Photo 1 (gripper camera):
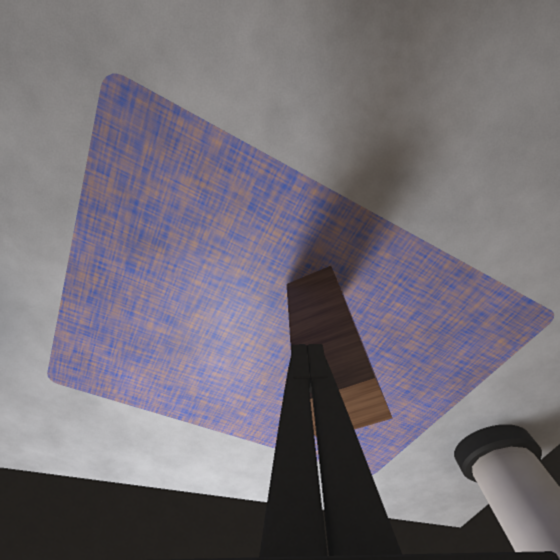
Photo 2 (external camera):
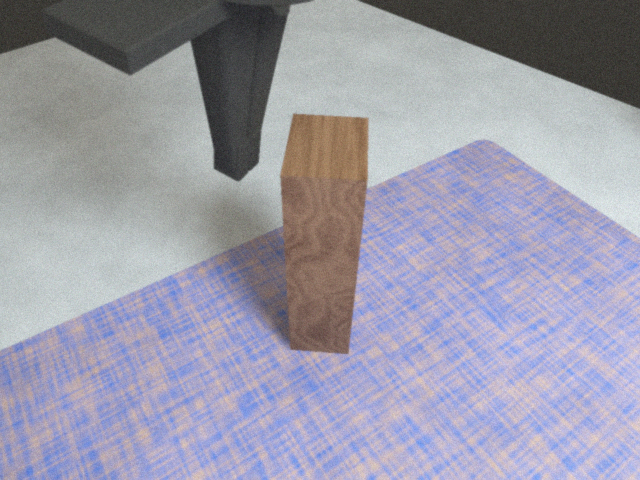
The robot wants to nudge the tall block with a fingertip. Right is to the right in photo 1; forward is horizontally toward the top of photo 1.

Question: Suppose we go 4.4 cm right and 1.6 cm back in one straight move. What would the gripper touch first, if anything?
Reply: The tall block
